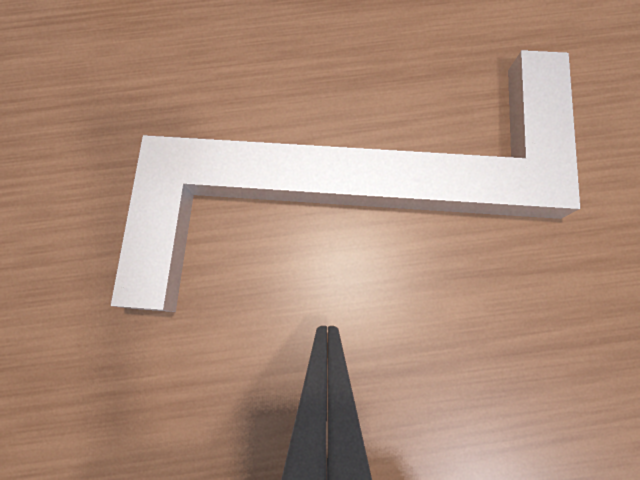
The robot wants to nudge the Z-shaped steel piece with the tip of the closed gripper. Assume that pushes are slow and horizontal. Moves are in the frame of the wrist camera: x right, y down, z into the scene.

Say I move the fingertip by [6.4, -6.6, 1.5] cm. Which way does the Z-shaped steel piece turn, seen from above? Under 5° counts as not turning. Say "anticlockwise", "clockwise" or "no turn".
anticlockwise

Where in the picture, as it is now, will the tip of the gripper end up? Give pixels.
[489, 155]
